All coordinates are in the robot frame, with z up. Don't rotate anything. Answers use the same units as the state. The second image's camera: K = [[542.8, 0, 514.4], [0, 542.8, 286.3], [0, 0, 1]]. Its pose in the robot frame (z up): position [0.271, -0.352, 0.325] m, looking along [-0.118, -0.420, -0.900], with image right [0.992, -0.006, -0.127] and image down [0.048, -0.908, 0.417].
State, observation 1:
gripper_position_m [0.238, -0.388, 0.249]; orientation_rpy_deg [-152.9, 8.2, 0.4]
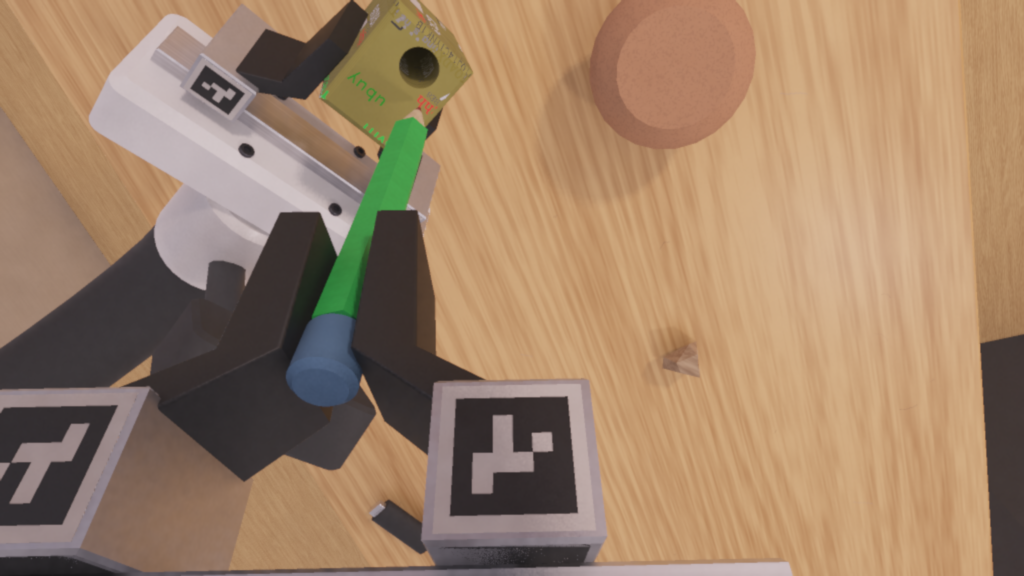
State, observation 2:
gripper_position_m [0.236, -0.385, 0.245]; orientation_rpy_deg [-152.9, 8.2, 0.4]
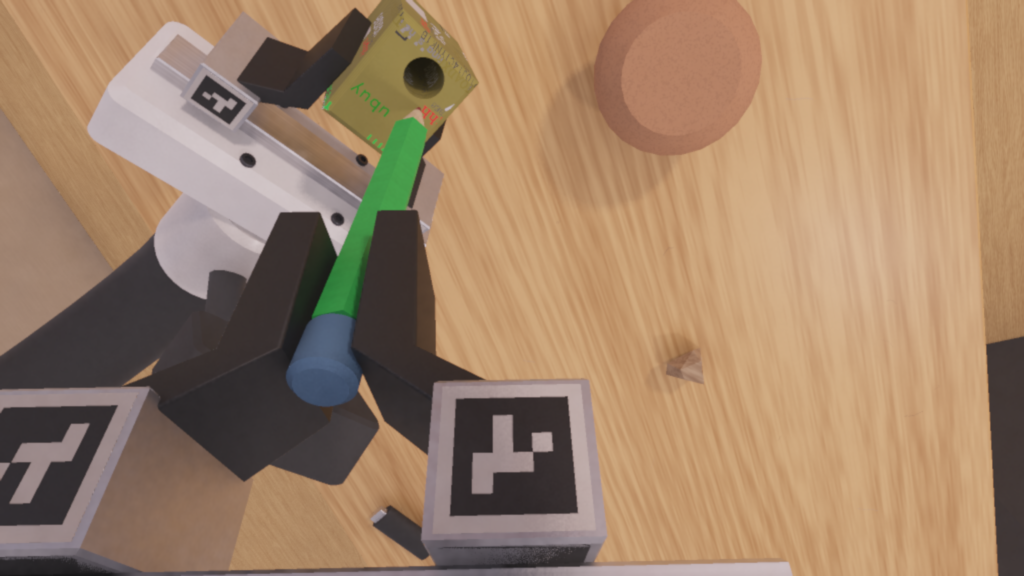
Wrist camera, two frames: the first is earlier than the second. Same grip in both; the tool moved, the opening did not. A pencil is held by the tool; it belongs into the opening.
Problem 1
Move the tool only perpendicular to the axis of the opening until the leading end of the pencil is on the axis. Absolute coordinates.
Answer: [0.238, -0.377, 0.246]
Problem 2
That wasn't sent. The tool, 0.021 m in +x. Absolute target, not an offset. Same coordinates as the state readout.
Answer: [0.257, -0.385, 0.245]
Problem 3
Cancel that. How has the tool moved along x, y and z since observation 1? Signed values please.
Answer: [-0.002, 0.003, -0.004]
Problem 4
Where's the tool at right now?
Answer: [0.236, -0.385, 0.245]
